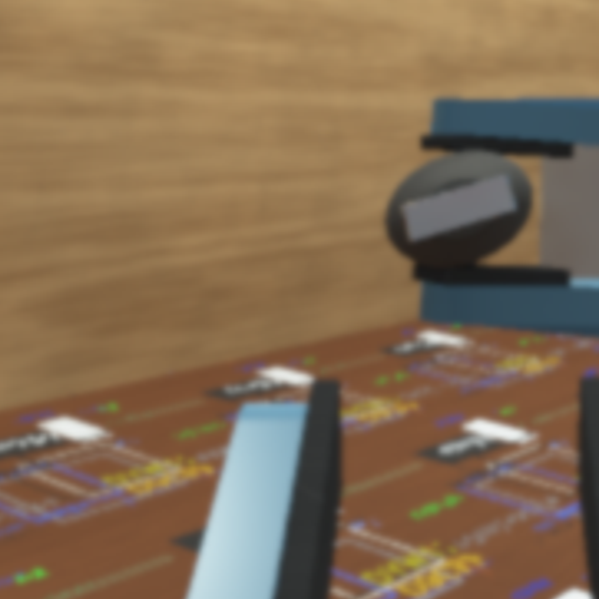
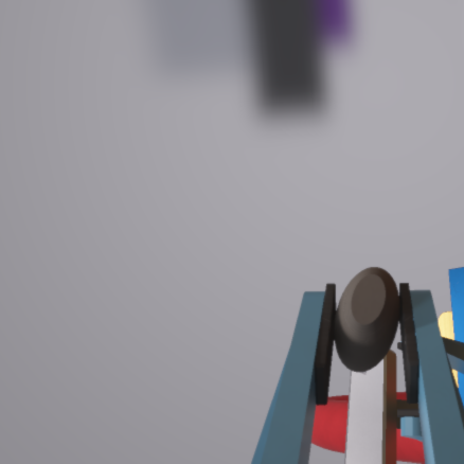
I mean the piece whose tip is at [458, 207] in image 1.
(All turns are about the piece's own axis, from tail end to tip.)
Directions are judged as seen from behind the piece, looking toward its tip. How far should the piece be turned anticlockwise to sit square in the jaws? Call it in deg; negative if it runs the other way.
+19

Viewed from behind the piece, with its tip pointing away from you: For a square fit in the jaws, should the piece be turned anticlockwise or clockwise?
Anticlockwise

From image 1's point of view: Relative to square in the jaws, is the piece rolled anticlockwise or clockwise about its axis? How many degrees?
19° anticlockwise

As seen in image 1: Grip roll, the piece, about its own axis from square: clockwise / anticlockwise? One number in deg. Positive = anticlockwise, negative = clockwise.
+19
